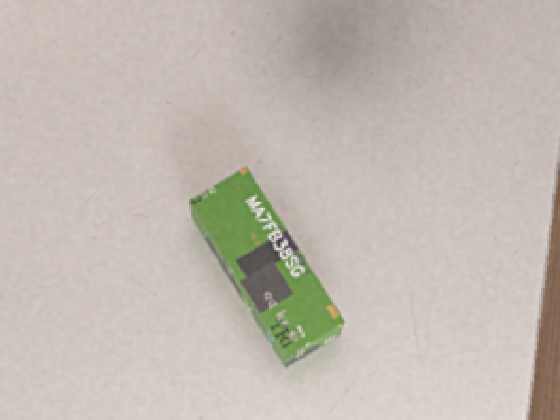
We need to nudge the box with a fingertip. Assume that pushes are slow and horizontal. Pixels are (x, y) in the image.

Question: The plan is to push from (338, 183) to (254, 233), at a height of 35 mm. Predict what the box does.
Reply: It slides, and turns counterclockwise by about 25° (seen from above).
